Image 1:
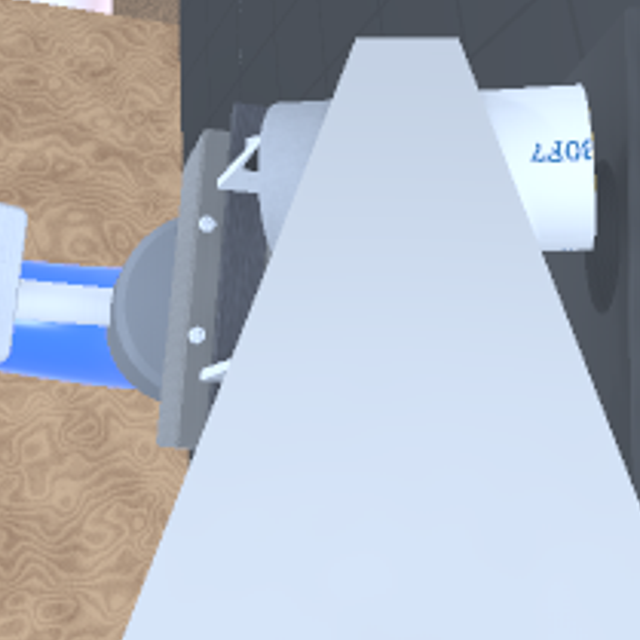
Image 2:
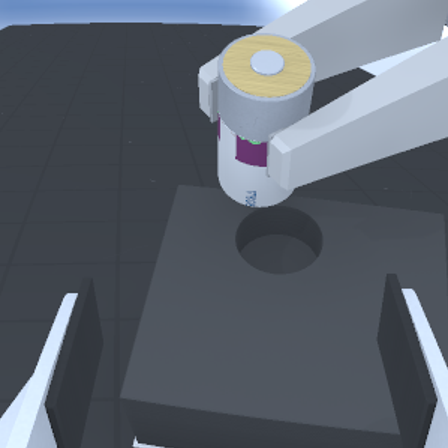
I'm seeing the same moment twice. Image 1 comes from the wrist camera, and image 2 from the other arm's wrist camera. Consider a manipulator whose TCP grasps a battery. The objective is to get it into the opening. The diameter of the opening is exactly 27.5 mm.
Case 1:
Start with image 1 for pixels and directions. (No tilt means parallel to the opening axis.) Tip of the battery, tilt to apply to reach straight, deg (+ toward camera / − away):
-8°

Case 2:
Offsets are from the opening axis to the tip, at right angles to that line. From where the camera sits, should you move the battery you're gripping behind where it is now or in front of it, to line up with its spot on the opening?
Behind

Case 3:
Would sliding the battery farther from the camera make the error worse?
No

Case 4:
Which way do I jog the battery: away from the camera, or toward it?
away

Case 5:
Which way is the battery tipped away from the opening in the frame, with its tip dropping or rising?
rising

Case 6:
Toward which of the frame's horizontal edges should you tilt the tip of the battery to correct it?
Toward the bottom edge

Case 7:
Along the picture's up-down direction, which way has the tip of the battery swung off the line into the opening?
Upward

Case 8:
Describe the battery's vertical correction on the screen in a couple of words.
Move it down

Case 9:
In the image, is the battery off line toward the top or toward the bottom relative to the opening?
Toward the top
